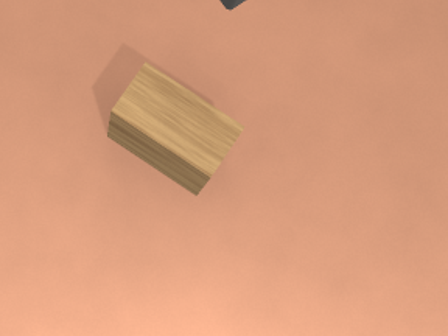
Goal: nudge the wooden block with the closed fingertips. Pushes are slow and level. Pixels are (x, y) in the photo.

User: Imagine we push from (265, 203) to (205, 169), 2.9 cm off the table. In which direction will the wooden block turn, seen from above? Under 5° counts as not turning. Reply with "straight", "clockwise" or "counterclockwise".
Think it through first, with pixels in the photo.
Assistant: In the photo, it goes mostly left.
The center of mass is at (172, 131). Projected to the push's height, it's at (176, 122).
The push's line passes below the center of mass.
Pushing left, below the center of mass, turns it clockwise.
Answer: clockwise
